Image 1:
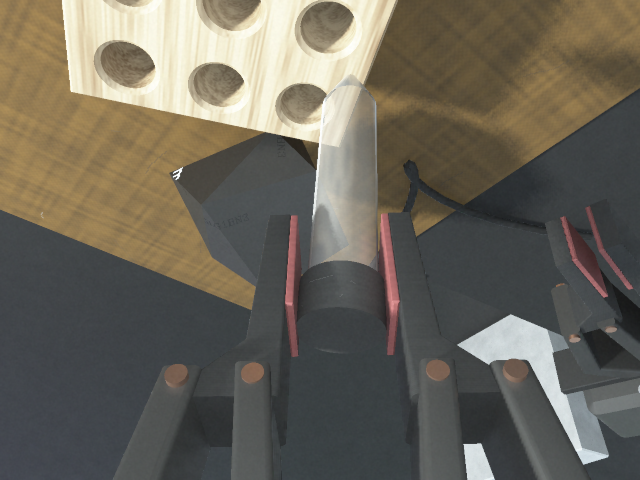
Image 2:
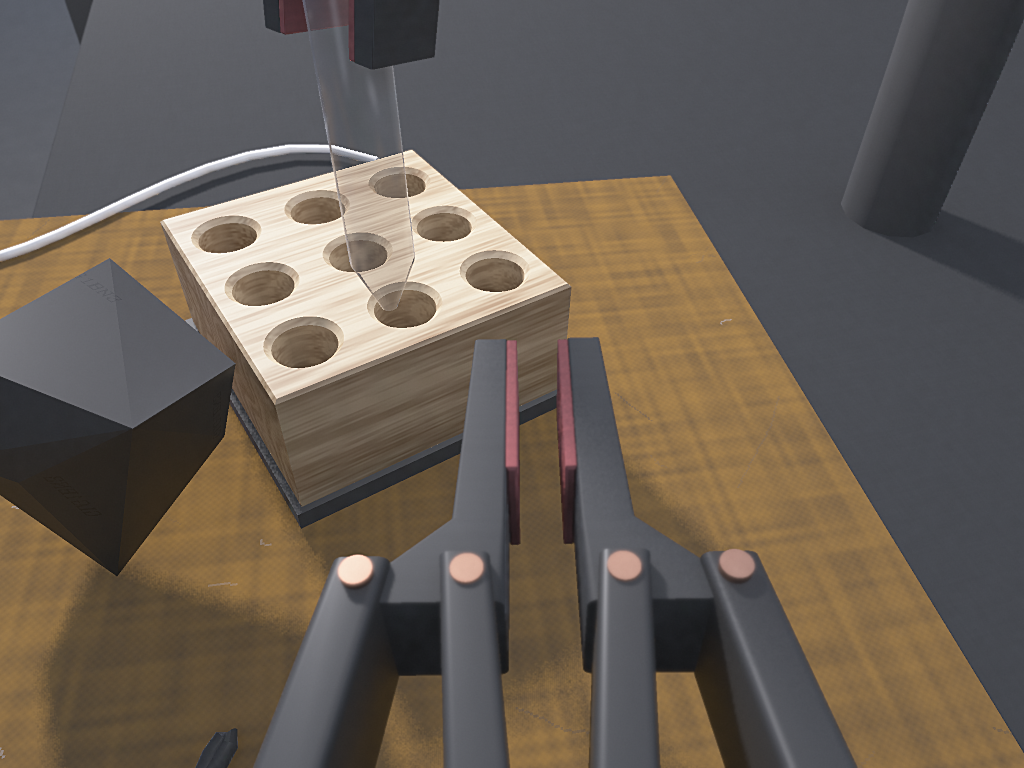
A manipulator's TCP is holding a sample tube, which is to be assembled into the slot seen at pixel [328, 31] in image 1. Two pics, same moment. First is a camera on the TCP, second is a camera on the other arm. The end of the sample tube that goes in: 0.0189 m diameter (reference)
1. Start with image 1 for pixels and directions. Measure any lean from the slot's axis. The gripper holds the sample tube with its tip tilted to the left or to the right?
The tip is tilted to the right.

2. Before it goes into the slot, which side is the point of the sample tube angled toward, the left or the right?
It's angled toward the right.

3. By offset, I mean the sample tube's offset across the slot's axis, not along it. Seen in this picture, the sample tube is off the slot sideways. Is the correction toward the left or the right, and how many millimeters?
Toward the left, 7 mm

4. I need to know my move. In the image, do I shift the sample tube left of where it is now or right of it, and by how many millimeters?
Left of it, 7 mm

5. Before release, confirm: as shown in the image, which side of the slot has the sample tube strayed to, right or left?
Right

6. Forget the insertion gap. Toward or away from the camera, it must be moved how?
Toward the camera
